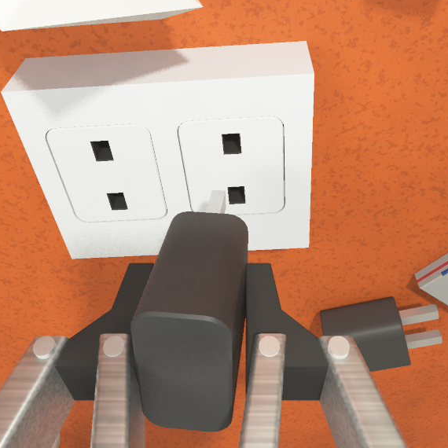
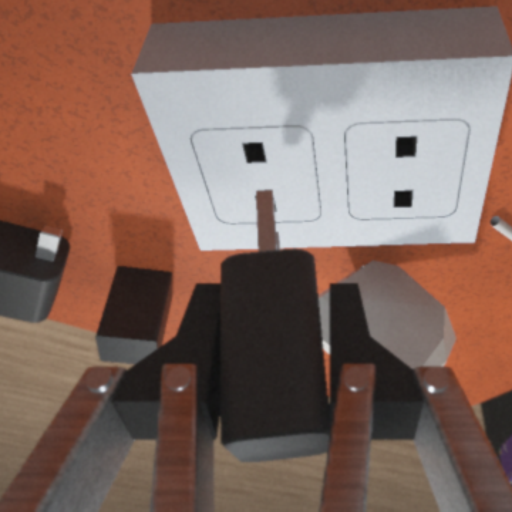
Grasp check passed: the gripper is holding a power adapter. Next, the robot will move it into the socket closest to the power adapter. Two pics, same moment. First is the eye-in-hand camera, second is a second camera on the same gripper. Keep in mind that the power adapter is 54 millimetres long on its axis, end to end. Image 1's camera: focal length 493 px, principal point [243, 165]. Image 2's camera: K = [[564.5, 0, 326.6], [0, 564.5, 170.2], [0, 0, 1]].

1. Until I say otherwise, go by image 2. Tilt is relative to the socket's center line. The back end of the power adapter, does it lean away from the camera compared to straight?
Yes

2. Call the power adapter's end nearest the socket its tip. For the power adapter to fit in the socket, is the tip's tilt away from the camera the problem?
No

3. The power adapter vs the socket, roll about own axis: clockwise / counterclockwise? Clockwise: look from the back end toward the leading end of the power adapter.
Clockwise

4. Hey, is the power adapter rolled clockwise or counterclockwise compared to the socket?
Clockwise

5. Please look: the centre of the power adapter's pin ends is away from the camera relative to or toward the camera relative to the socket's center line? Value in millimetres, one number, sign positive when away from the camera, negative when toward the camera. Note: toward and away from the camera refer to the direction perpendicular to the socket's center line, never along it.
-7.8

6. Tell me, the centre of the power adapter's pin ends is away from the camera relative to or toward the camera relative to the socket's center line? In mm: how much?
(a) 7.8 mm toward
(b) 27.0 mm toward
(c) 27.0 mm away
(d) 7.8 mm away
a

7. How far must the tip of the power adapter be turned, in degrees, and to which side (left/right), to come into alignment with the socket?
8 degrees, right
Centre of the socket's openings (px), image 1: [234, 170]
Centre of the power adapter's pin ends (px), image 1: [219, 228]
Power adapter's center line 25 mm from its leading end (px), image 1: [206, 284]
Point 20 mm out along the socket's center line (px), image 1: [233, 213]
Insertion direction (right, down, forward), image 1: [-0.01, -0.63, 0.78]
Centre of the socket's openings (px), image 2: [260, 179]
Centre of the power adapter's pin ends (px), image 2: [268, 216]
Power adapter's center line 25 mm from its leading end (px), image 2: [273, 311]
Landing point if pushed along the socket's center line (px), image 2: [274, 162]
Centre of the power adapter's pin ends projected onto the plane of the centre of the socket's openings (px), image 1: [221, 187]
